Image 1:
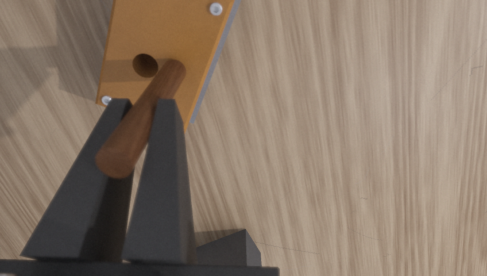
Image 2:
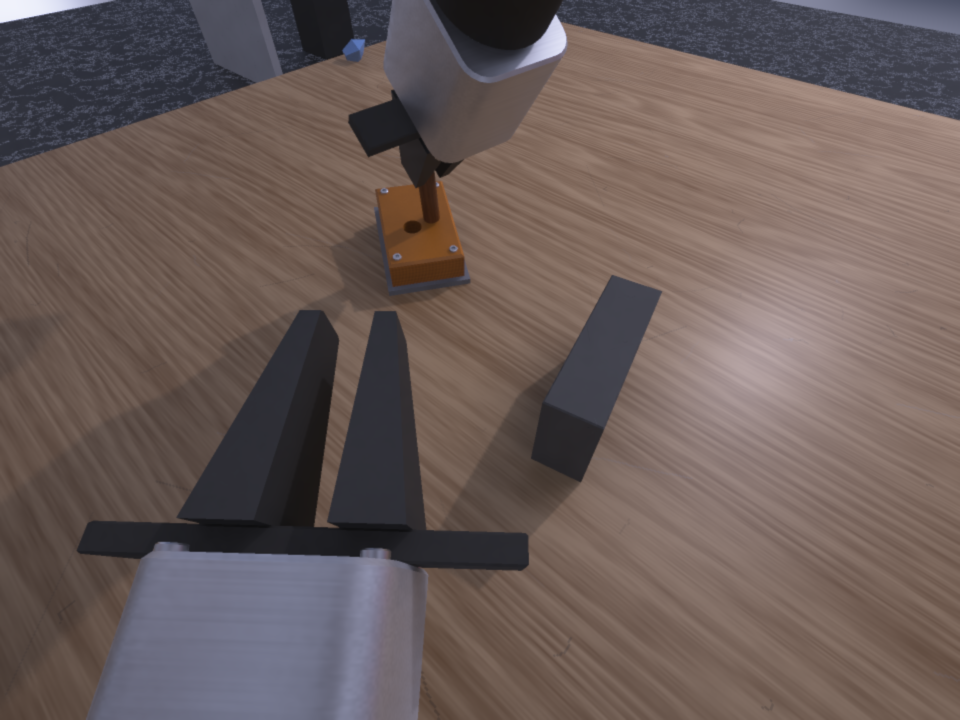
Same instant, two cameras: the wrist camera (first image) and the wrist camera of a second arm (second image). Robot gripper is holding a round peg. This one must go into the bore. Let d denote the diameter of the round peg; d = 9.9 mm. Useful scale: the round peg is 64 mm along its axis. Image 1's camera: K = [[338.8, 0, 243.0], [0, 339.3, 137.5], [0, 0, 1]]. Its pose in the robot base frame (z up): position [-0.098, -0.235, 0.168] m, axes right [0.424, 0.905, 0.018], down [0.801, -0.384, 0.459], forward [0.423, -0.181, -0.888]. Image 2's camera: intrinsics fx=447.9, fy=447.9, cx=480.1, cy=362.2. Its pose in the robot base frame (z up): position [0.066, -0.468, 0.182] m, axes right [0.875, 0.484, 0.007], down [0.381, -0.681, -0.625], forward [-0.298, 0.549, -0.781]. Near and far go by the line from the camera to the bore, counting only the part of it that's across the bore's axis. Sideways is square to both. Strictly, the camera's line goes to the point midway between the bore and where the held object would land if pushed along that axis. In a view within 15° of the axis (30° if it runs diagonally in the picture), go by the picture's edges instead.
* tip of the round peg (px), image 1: [174, 70]
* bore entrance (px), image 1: [145, 65]
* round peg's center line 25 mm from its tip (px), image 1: [157, 97]
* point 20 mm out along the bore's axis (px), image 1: [130, 87]
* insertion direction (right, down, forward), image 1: [0.04, -0.57, 0.82]
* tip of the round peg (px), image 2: [431, 217]
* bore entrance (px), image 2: [412, 226]
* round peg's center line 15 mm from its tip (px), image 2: [428, 196]
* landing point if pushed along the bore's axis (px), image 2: [431, 219]
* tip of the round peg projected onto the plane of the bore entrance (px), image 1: [175, 69]

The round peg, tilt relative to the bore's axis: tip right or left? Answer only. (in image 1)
right

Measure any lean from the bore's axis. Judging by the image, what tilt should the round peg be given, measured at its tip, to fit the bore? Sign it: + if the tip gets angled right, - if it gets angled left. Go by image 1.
-3°

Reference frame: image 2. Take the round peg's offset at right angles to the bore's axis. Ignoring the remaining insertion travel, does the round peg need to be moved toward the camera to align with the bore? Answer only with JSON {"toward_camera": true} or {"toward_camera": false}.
{"toward_camera": true}
